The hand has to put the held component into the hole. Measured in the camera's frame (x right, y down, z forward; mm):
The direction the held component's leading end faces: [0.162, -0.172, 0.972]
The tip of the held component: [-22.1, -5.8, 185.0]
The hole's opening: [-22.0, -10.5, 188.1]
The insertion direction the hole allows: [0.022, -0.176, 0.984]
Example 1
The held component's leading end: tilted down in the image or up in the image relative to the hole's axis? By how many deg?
0°

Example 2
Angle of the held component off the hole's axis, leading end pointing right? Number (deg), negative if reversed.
8

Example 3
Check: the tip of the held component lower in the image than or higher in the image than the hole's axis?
lower
